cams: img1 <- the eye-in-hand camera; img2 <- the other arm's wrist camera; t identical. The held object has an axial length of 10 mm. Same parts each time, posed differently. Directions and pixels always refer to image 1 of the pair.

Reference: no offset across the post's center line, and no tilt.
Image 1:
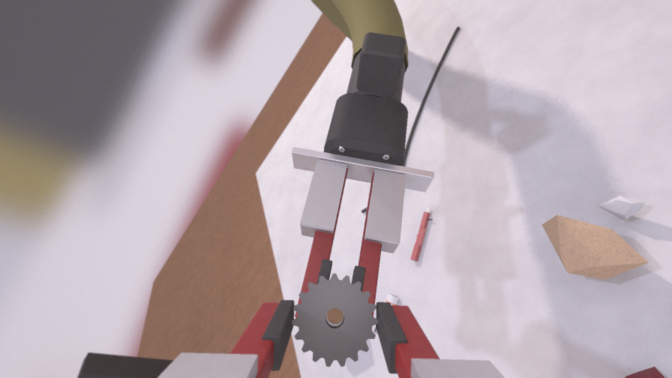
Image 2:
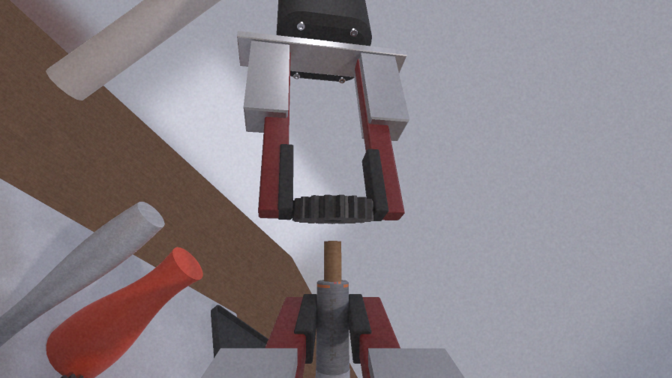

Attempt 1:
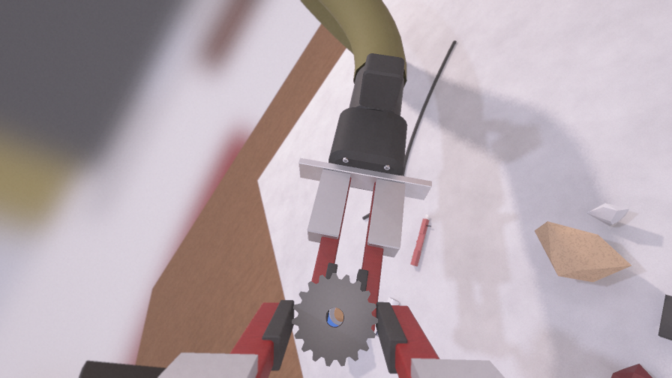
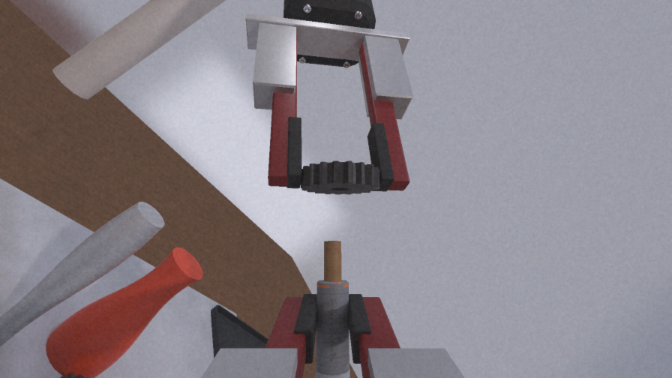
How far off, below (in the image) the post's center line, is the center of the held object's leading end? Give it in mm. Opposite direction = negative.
0.4
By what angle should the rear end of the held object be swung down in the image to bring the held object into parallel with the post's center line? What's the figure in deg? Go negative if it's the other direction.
2
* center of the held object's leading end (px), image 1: [334, 316]
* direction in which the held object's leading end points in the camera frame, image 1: [0.00, 0.38, 0.92]

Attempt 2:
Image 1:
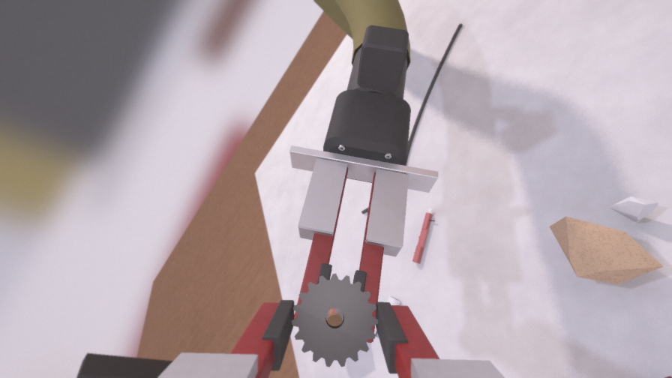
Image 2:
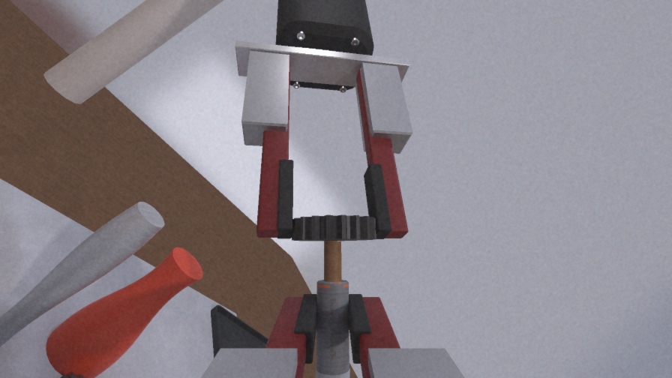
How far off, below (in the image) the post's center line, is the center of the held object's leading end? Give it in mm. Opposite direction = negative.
-3.5
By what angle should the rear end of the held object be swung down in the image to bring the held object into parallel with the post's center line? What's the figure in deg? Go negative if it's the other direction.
0
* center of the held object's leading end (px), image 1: [334, 316]
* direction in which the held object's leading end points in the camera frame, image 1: [0.00, 0.33, 0.94]

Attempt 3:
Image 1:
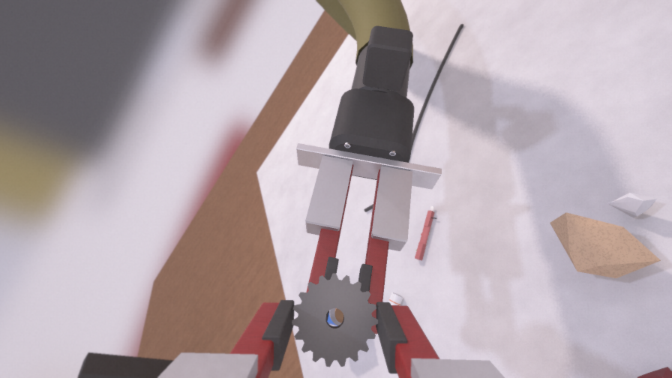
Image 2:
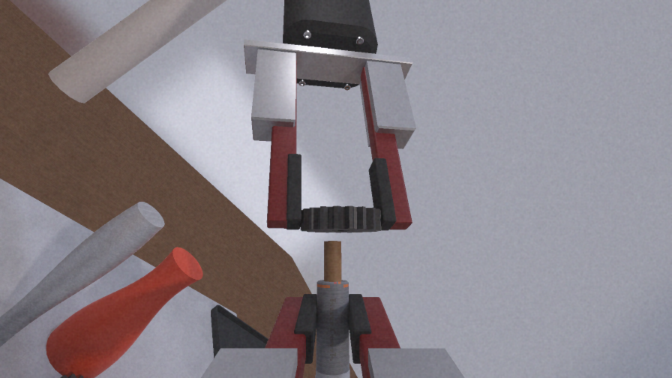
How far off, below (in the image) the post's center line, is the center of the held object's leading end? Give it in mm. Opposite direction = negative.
0.8
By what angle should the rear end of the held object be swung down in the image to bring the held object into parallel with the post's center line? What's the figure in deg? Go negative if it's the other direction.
0
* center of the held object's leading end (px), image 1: [334, 316]
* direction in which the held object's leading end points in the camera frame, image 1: [0.01, 0.33, 0.94]

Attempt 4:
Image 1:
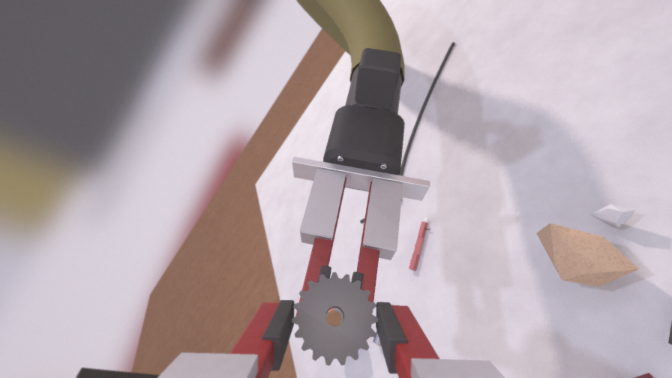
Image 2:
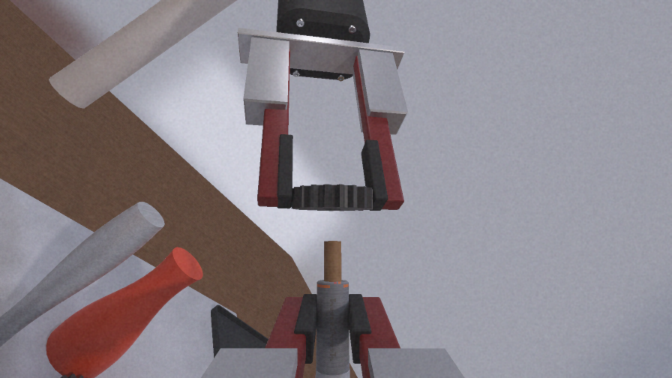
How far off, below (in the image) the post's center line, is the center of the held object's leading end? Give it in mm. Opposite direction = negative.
-1.2
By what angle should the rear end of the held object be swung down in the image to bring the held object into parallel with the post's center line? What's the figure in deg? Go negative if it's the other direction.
4
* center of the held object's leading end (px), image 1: [334, 317]
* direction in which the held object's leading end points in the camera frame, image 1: [0.00, 0.44, 0.90]
